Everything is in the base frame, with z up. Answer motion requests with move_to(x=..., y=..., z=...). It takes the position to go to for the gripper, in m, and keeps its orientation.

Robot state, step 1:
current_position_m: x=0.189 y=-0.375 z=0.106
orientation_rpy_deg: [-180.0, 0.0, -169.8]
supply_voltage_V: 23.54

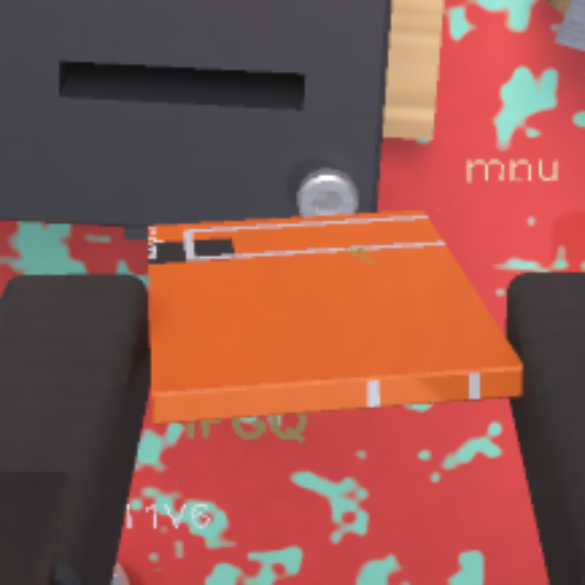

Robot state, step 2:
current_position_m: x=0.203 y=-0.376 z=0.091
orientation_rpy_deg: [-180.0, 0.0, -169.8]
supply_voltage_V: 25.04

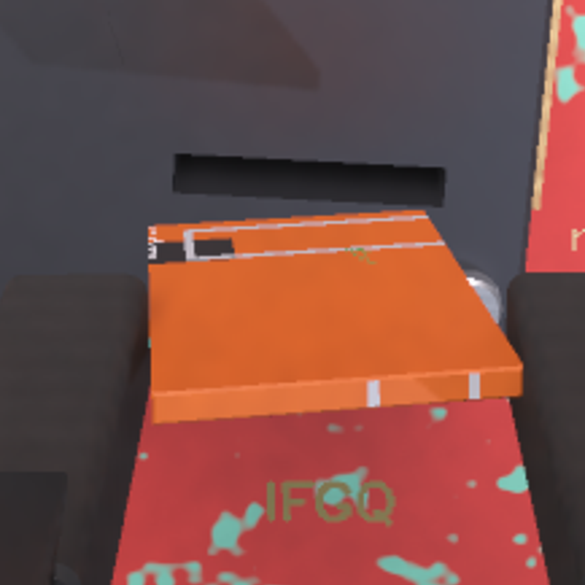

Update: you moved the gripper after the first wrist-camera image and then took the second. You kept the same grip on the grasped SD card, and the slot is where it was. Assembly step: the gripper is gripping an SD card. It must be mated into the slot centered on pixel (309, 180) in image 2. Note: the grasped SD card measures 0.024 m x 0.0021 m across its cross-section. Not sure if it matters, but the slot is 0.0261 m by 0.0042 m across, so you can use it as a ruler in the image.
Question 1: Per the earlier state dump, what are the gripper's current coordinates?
x=0.203 y=-0.376 z=0.091
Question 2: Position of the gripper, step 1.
x=0.189 y=-0.375 z=0.106
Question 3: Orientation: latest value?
[-180.0, 0.0, -169.8]
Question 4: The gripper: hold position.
move_to(x=0.203, y=-0.376, z=0.091)
